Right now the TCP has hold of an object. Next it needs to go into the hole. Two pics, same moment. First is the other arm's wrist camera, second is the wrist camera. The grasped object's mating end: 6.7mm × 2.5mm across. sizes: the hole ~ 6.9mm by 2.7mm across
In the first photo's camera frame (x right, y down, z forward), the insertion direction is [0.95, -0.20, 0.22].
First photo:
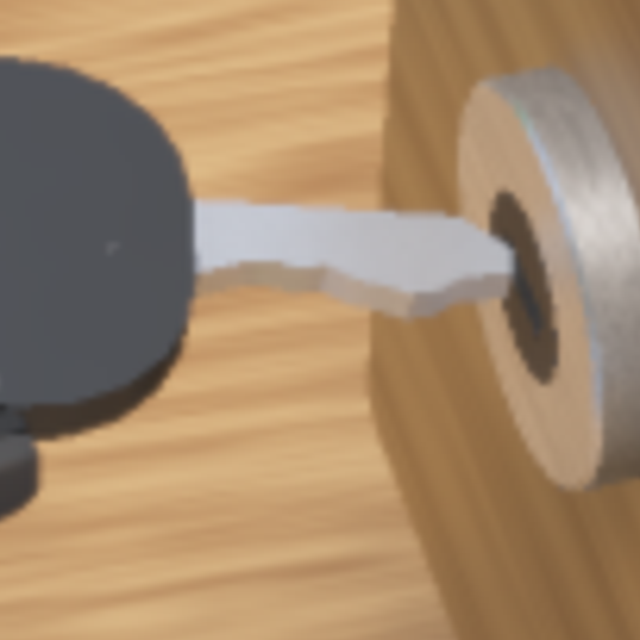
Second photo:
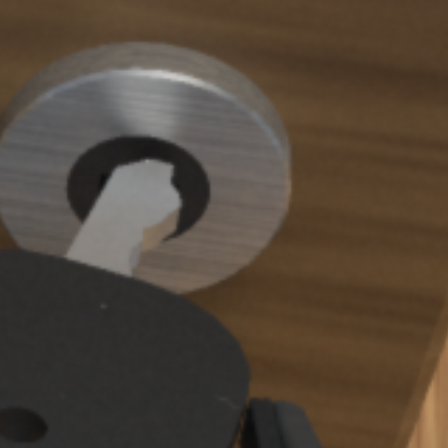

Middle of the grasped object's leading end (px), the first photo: (507, 273)
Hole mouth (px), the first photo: (523, 287)
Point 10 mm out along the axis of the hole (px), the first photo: (371, 321)
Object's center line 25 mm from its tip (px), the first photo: (102, 249)
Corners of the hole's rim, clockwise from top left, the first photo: (507, 232), (543, 315), (540, 342), (504, 259)
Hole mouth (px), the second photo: (137, 190)
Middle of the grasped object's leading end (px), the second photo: (159, 174)
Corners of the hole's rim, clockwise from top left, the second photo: (101, 173), (179, 184), (174, 207), (96, 196)
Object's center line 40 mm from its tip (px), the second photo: (24, 428)
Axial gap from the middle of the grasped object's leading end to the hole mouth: 1.8 mm
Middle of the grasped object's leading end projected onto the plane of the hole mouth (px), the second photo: (160, 161)
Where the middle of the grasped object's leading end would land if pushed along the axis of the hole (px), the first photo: (535, 267)
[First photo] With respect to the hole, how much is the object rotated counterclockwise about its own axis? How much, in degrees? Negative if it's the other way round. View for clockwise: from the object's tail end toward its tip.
1
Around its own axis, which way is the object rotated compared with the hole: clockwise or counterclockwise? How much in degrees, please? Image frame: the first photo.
Counterclockwise, 1 degree
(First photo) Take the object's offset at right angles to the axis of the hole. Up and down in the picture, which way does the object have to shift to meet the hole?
Down
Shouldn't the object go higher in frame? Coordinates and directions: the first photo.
No
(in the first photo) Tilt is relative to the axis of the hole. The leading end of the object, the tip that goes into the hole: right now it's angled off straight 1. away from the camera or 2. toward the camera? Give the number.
2
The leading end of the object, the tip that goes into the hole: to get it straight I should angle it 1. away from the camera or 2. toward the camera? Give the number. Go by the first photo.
1
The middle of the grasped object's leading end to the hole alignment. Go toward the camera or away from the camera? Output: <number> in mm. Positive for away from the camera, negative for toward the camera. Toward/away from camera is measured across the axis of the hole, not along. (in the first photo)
3.8
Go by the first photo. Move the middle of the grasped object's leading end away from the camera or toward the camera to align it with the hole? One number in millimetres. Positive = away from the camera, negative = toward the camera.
3.8
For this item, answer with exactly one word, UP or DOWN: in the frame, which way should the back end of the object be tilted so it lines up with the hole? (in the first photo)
DOWN
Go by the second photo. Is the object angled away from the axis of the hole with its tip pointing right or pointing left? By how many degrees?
Right, 13 degrees
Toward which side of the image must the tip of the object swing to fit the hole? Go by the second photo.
Left
